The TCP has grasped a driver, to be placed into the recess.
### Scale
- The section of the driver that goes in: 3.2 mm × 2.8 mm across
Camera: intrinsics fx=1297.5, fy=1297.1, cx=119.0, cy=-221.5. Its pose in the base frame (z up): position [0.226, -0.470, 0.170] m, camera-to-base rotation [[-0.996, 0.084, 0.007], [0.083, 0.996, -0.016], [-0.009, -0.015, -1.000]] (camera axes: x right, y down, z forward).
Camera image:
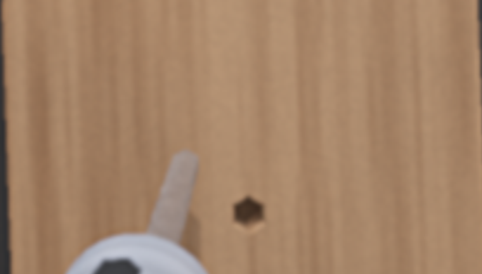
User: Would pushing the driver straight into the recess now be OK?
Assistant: Not yet. Swing the driver's tail end 7 deg to the right, pivoting on its tip. Turn it 3 deg anticlockwise, as seen from its tail end. Shift the driver 5.6 mm to the right and 8.2 mm away from the viewer. Then guide it straight in.
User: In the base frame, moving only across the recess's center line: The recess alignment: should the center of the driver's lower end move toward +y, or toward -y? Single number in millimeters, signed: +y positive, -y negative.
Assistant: 7.4
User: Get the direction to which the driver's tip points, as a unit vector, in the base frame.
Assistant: [-0.13, 0.00, -0.99]
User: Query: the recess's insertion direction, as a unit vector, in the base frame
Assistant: [0.00, 0.00, -1.00]
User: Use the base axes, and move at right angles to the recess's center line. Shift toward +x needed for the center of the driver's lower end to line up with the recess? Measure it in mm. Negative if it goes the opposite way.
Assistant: -6.7
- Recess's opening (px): (248, 214)
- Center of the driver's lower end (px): (186, 162)
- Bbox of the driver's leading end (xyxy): [173, 149, 198, 176]
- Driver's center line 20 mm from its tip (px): (167, 222)
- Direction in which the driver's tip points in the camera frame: [0.14, 0.01, 0.99]
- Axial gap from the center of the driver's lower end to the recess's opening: 3.5 mm
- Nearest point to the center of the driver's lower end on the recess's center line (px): (251, 224)
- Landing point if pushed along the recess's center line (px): (184, 154)
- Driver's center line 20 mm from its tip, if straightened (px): (195, 221)
